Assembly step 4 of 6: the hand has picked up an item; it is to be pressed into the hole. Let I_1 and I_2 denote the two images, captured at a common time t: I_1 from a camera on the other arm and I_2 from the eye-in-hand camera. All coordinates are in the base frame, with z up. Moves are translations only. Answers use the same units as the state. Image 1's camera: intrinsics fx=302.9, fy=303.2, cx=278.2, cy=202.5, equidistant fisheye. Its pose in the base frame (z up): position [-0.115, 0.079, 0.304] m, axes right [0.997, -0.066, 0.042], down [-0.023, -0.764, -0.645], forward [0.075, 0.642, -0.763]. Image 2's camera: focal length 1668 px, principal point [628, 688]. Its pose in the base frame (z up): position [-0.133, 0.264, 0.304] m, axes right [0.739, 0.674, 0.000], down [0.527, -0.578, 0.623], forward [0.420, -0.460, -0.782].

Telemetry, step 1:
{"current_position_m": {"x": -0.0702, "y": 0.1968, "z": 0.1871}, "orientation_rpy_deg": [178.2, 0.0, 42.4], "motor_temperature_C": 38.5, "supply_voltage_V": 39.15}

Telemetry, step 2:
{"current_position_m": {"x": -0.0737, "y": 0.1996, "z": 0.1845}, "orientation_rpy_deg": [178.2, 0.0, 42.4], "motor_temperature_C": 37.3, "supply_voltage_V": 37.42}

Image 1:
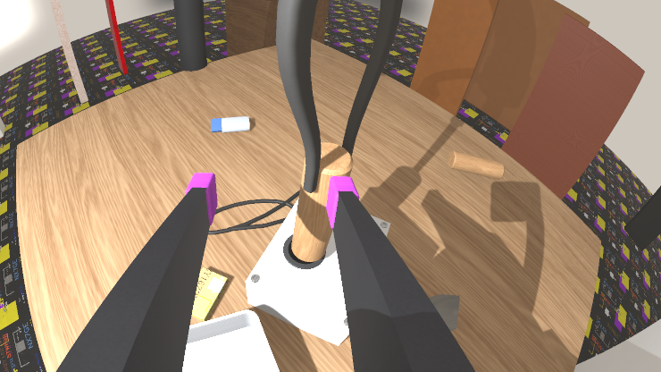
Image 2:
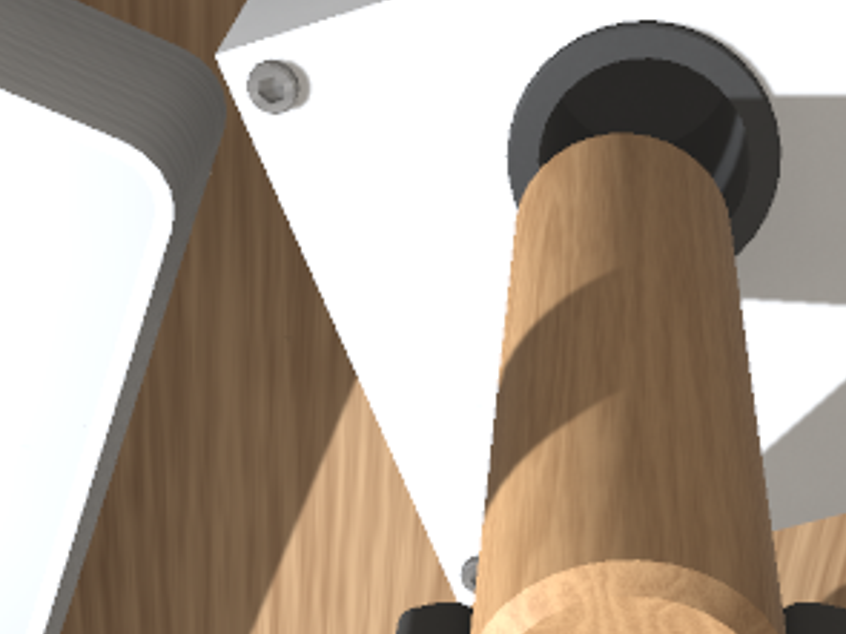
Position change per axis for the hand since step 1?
{"x": -0.0035, "y": 0.0028, "z": -0.0026}
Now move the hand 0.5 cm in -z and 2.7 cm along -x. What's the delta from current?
{"x": -0.0270, "y": 0.0000, "z": -0.0050}
